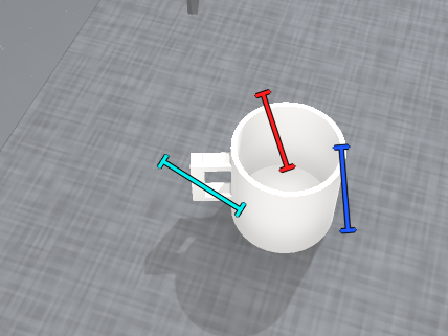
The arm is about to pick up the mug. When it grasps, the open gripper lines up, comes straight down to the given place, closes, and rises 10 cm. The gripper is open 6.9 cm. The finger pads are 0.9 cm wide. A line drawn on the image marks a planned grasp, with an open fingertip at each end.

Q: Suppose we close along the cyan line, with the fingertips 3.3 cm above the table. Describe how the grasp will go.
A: A finger hits the mug on the way in.
